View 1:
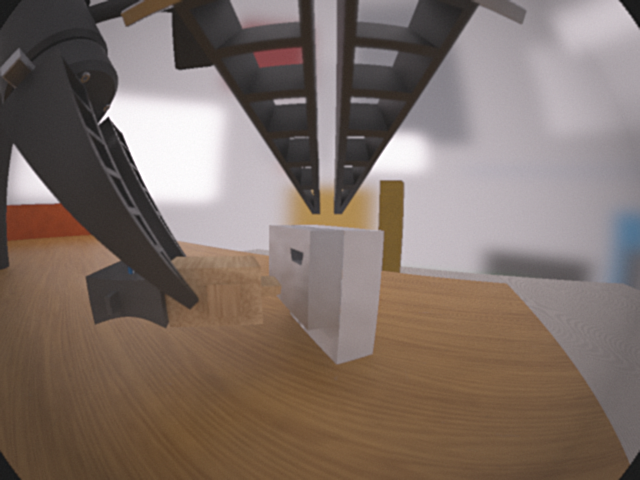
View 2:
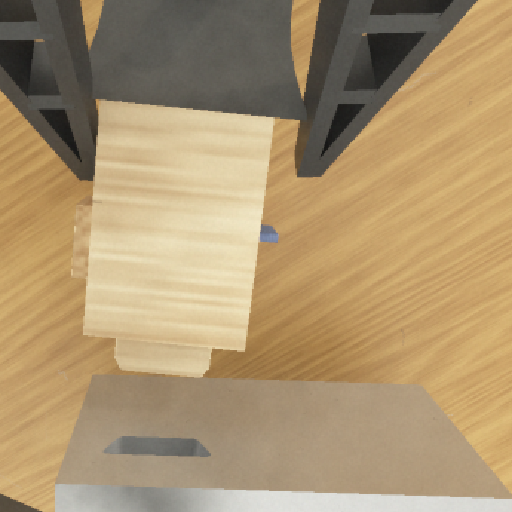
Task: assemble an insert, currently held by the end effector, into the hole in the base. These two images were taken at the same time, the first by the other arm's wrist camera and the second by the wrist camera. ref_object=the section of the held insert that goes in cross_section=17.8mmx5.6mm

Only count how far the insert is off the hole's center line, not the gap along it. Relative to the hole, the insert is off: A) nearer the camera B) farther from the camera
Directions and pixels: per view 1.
B

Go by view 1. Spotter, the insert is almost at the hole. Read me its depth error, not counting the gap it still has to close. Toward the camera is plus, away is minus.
-3.0 mm

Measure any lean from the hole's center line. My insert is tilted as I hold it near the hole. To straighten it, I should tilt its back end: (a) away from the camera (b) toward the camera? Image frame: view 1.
b

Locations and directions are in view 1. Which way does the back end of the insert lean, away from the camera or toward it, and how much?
Away from the camera, 4 degrees.

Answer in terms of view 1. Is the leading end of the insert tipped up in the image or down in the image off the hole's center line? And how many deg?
0 degrees
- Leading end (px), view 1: (278, 285)
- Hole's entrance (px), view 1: (296, 256)
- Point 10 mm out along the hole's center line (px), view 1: (275, 257)
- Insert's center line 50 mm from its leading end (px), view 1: (170, 288)
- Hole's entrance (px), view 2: (157, 446)
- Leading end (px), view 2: (161, 369)
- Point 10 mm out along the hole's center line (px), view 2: (158, 392)
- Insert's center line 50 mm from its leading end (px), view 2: (188, 100)
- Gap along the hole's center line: 8.8 mm
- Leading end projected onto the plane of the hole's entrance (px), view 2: (160, 411)
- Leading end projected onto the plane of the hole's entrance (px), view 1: (295, 284)

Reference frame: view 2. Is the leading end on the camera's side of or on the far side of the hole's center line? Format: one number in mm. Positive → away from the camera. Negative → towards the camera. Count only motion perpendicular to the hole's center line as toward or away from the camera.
+13.3

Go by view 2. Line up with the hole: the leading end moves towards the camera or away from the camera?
Towards
